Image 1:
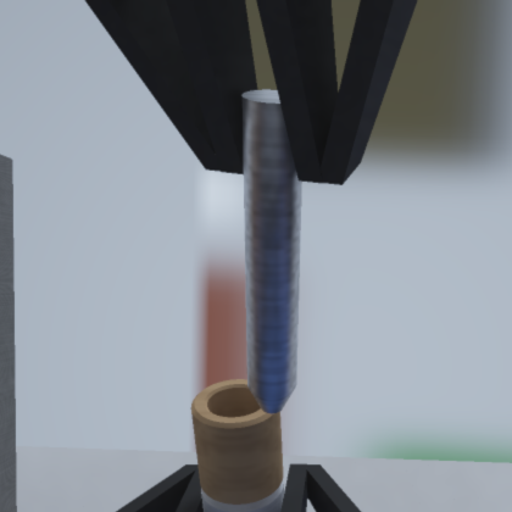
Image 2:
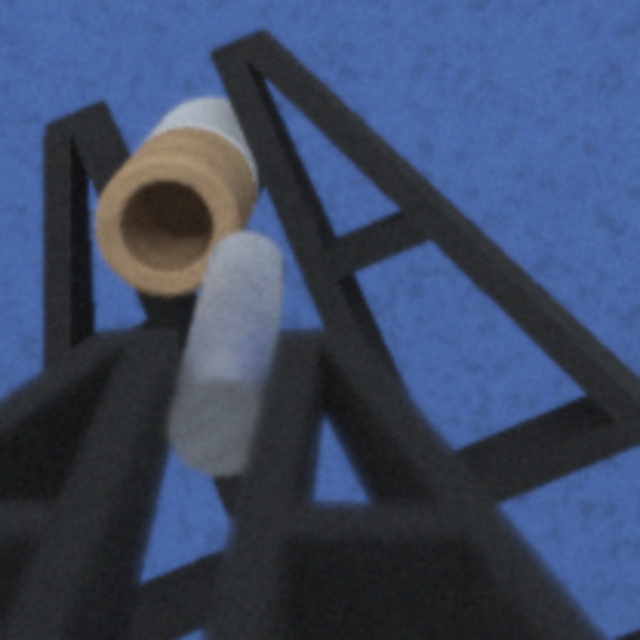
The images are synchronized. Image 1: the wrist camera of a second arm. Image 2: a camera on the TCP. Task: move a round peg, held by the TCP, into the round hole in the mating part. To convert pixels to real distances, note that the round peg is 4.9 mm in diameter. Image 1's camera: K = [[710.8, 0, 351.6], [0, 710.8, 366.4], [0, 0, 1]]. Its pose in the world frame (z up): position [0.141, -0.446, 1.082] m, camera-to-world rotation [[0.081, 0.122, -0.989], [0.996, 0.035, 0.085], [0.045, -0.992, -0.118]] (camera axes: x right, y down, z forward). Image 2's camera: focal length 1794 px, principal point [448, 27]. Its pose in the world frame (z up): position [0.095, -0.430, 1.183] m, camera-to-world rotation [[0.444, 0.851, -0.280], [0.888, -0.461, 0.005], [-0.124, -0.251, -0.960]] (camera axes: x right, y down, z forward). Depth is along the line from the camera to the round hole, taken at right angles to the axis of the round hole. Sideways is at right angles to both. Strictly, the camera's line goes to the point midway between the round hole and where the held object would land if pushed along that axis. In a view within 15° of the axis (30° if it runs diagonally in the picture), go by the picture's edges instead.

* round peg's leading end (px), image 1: [272, 407]
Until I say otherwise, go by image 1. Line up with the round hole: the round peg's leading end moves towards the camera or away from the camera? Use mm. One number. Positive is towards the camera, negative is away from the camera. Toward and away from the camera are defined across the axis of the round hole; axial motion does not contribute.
-4.3
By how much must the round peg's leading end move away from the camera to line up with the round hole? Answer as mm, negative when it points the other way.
4.3
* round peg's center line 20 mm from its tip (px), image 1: [272, 220]
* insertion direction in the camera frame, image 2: [0.00, -0.13, 0.99]
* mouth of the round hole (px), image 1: [235, 400]
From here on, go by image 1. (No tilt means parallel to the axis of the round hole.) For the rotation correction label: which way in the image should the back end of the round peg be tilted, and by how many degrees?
Left, 2.7°
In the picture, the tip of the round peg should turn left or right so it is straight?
right
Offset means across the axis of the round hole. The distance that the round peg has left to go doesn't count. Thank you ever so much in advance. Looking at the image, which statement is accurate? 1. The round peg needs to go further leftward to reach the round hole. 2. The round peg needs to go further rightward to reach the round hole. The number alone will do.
1
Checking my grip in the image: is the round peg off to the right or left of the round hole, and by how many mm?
Right, 3.7 mm
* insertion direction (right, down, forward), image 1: [-0.01, 0.87, 0.50]
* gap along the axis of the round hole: 1.5 mm
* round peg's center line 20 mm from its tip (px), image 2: [231, 357]
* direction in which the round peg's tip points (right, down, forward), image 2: [-0.07, -0.14, 0.99]
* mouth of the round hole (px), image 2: [166, 227]
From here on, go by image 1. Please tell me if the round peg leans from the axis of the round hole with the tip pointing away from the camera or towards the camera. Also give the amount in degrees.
2.6 degrees away
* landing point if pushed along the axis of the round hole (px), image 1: [272, 419]
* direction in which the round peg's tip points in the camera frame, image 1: [-0.06, 0.85, 0.53]
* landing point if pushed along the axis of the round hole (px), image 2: [250, 251]
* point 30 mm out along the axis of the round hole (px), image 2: [71, 374]
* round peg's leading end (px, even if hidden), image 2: [247, 257]
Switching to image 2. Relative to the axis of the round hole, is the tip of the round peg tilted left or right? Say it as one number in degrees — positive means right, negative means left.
-3.6
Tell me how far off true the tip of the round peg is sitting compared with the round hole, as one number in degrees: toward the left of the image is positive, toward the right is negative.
3.6°
